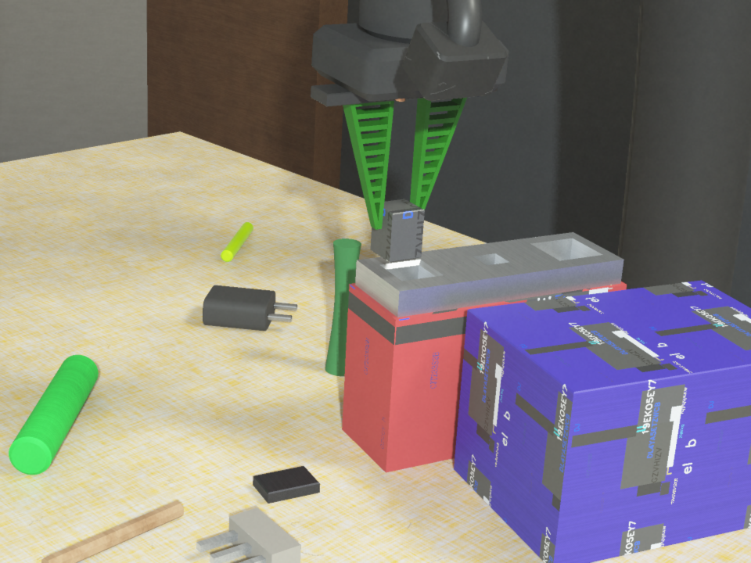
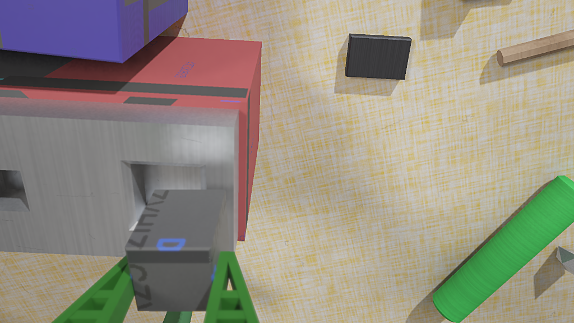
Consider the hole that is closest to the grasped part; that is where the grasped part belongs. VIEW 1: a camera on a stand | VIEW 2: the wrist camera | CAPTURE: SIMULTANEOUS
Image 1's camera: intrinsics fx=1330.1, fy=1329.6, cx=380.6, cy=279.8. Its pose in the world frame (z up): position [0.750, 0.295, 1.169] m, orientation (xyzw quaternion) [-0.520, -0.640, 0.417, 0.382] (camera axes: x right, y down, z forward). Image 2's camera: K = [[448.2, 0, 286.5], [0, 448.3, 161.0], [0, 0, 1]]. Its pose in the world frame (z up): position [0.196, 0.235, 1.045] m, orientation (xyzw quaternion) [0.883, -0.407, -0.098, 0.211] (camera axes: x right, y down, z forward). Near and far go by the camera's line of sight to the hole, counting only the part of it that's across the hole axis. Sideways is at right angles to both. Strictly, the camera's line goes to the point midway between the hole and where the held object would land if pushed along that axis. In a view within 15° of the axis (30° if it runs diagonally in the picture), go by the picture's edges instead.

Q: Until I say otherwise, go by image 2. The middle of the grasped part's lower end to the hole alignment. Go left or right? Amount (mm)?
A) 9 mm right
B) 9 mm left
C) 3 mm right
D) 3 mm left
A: B
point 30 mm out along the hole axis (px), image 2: [134, 265]
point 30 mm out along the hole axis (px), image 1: [415, 214]
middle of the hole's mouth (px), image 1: [411, 270]
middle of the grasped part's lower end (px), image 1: [395, 254]

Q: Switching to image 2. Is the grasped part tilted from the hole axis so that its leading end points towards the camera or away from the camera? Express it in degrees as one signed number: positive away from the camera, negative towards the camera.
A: 0
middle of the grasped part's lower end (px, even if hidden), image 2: [193, 218]
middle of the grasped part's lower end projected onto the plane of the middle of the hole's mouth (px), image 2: [200, 199]
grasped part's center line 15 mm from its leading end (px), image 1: [397, 226]

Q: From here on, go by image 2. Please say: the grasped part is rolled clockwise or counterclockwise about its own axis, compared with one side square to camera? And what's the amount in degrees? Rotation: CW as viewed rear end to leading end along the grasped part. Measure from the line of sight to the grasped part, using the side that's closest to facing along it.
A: 20° counterclockwise
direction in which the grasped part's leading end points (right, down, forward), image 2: [0.00, -0.45, 0.89]
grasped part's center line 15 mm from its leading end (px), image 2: [182, 252]

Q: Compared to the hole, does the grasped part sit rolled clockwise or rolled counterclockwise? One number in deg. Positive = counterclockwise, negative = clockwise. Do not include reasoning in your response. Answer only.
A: 3

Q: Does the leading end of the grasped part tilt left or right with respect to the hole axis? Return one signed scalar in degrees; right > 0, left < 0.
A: 0
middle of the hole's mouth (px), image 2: [165, 198]
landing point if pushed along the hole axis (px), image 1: [394, 272]
